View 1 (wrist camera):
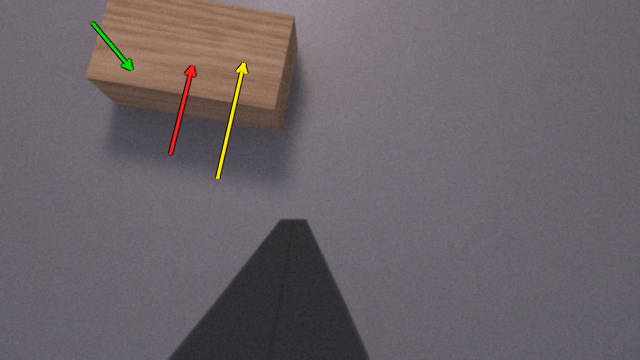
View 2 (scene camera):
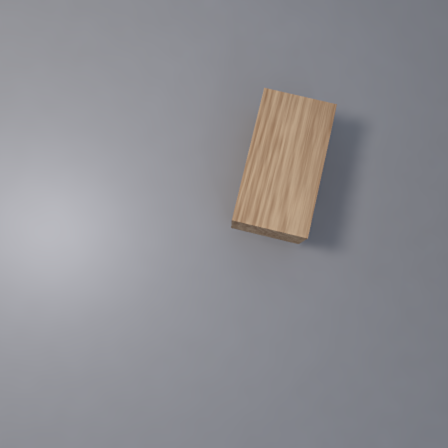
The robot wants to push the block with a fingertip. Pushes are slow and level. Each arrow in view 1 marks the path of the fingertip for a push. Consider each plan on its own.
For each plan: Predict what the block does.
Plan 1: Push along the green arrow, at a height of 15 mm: It slides, and turns counterclockwise by about 25° (seen from above).
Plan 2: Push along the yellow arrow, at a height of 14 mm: It slides, and turns counterclockwise by about 30° (seen from above).
